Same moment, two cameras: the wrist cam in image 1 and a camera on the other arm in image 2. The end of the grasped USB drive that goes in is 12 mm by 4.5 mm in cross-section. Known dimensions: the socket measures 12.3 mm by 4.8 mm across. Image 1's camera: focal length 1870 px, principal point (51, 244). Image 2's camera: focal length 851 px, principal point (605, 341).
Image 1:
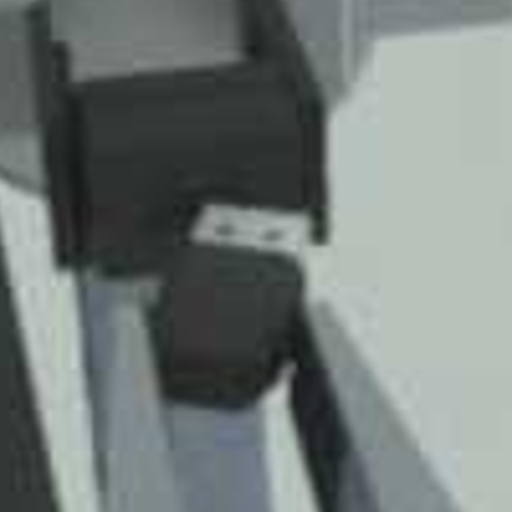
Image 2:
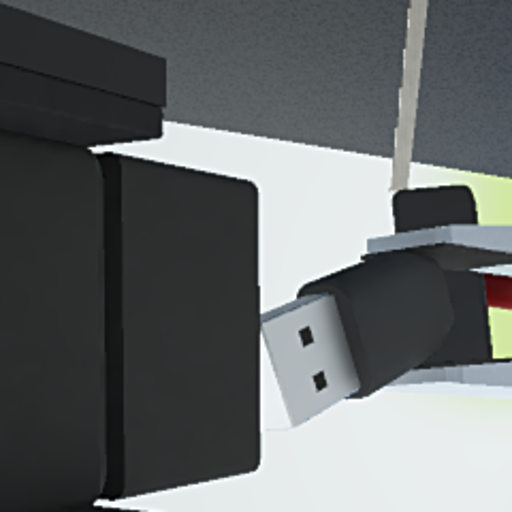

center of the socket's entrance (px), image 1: (198, 208)
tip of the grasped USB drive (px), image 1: (257, 227)
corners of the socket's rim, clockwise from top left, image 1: (145, 196), (247, 185), (249, 220), (148, 231)
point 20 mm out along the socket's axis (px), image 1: (219, 290)
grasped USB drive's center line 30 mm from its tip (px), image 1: (207, 366)
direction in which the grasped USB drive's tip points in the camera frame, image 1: [0.26, -0.47, 0.84]
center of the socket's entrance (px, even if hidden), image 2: (183, 326)
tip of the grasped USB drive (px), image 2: (261, 378)
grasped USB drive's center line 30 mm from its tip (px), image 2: (417, 300)
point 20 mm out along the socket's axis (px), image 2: (334, 326)
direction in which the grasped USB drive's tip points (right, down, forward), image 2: [-0.35, 0.32, -0.88]
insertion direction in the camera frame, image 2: [-0.39, 0.02, -0.92]
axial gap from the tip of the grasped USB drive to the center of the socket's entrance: 1.25 cm
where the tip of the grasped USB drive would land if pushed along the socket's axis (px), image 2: (158, 386)
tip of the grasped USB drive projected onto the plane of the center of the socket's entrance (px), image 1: (241, 178)
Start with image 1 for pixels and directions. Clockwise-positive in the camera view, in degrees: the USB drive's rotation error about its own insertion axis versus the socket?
5°
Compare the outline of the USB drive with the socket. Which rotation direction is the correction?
Counterclockwise
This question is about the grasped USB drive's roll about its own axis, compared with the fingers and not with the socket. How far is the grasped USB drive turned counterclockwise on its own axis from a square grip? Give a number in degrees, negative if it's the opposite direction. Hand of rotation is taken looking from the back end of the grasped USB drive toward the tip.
0
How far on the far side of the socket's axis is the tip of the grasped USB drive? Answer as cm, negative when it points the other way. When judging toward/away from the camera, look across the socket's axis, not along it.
-0.22
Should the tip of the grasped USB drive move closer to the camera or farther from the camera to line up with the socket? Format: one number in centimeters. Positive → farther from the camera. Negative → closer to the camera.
0.22
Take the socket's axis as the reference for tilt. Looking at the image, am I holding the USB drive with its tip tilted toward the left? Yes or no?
No
